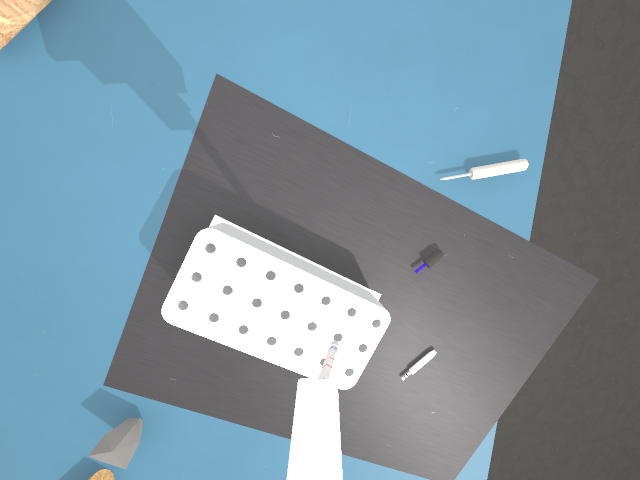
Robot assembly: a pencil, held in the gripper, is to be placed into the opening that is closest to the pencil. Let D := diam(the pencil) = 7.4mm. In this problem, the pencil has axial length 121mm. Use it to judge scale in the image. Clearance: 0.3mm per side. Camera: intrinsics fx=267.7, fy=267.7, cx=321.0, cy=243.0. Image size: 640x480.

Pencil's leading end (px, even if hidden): (334, 344)
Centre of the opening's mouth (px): (338, 338)
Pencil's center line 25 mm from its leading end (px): (331, 354)
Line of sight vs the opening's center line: 31°
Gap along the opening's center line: 13.2 mm
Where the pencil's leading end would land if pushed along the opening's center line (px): (332, 336)

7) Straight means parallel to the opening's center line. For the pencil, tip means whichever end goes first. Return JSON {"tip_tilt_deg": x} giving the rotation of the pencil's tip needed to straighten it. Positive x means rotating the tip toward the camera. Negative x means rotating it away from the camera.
{"tip_tilt_deg": 19}

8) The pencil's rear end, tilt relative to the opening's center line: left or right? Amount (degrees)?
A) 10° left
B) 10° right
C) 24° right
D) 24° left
A

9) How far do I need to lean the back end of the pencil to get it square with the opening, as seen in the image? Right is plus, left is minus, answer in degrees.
10°

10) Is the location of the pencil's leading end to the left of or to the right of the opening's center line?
Left

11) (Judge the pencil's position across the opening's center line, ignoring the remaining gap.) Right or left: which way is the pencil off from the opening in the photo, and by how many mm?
Left, 4.7 mm
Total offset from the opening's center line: 5.7 mm
